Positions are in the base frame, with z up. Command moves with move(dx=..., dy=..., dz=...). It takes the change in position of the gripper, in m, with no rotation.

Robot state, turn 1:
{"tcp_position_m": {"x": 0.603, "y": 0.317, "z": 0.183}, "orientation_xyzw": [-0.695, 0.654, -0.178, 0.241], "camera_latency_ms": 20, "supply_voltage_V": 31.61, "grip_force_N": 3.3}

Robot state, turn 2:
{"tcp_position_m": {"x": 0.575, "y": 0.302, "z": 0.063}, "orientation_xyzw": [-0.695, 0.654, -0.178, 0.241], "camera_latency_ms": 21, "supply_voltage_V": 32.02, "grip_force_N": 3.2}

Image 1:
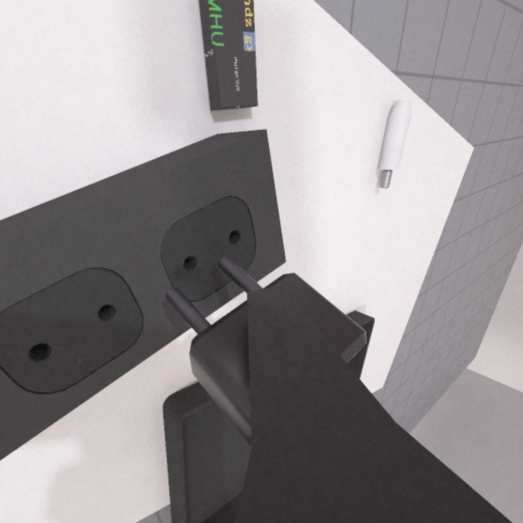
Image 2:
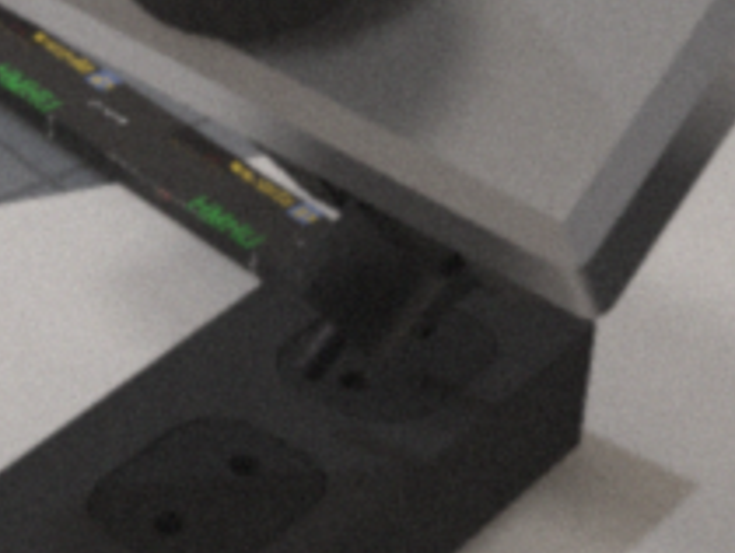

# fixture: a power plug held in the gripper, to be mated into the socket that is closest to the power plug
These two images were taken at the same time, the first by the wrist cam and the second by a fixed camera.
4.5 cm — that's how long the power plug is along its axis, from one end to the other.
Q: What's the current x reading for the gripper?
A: 0.575
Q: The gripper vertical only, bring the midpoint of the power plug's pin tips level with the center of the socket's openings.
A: move(dx=0.000, dy=0.000, dz=-0.009)
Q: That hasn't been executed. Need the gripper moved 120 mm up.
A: move(dx=0.000, dy=0.000, dz=0.120)
